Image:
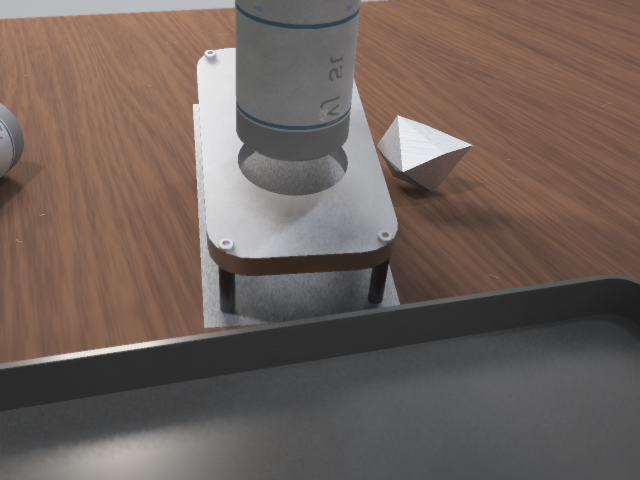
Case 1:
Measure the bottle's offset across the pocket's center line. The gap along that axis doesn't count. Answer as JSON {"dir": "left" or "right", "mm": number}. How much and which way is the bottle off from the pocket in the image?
{"dir": "left", "mm": 0.6}

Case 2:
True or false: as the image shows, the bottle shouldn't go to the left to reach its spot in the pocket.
True

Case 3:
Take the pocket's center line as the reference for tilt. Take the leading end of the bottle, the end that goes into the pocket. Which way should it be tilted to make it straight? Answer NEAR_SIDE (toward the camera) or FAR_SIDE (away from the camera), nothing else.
FAR_SIDE

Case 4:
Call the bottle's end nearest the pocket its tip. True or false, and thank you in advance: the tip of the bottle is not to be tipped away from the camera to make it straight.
False

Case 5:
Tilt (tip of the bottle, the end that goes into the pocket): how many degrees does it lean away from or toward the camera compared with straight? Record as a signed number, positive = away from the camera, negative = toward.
-6.4°

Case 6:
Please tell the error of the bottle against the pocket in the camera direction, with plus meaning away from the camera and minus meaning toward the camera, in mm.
-4.7 mm
